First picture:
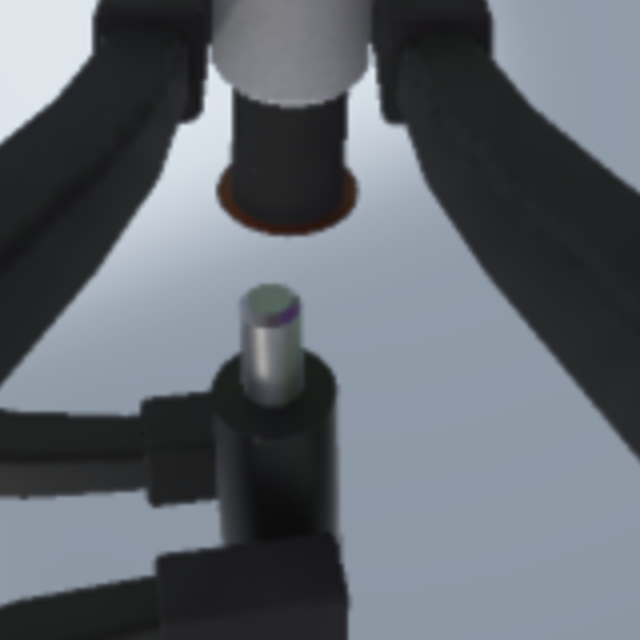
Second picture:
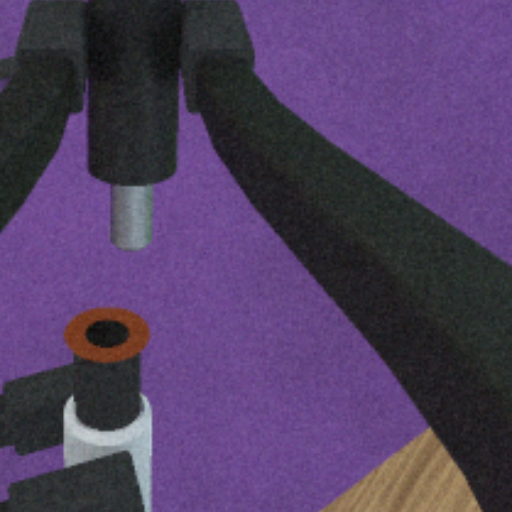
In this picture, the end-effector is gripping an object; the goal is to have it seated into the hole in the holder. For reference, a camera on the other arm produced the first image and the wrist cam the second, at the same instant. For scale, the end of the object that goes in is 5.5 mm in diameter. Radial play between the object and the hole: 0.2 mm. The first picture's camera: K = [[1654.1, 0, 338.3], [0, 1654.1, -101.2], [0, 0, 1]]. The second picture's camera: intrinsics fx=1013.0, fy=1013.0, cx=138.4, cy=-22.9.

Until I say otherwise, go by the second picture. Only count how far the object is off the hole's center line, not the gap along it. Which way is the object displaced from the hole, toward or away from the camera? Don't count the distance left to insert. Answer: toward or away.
toward

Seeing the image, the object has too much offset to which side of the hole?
The right

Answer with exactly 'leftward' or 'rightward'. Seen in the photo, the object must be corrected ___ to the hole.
leftward

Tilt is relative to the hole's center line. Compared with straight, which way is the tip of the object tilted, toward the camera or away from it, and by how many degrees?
Toward the camera, 3°

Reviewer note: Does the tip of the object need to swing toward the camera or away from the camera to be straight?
The tip needs to swing 3° away from the camera.
